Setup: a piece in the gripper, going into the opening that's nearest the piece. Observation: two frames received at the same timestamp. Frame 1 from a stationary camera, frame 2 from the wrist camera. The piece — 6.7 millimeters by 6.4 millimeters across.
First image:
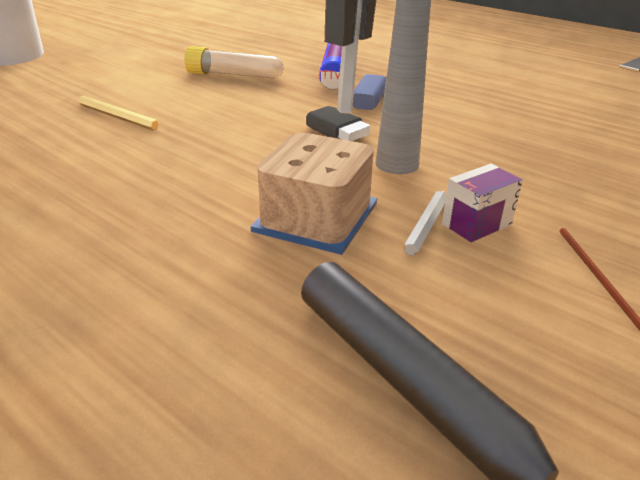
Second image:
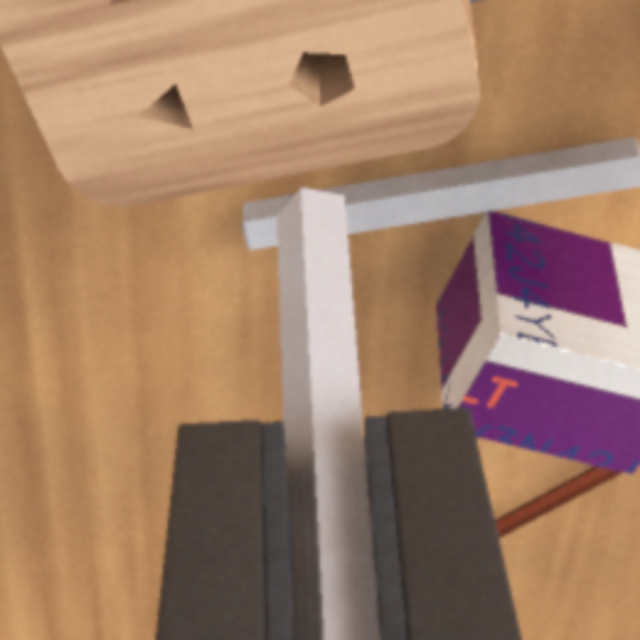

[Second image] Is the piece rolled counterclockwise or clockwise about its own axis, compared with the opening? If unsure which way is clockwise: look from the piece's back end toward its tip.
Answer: clockwise
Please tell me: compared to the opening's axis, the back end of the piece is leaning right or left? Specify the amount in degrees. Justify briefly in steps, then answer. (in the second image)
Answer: Tip at [314, 211]
30 mm back along its center line: [328, 455]
If it were straight, that would be at [310, 450]
The difference has a component of 18.1 px right
At about 12.46 px/mm, that's 18.1 / 12.46 = 1.5 mm
Its back end leans asin(1.5 / 30) = 3° that way, so its tip points left
Final answer: 3 deg right
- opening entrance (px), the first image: [343, 154]
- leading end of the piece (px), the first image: [344, 111]
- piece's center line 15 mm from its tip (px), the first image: [347, 77]
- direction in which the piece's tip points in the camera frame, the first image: [-0.06, 0.84, 0.54]
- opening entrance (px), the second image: [322, 77]
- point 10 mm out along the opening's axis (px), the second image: [321, 136]
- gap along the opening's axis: 21.4 mm
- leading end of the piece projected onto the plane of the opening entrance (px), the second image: [316, 78]
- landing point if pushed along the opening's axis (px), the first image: [342, 155]
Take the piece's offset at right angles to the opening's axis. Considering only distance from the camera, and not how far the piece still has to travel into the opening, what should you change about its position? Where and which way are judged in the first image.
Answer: Move it farther from the camera
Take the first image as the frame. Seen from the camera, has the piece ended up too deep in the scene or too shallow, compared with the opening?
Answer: Too shallow
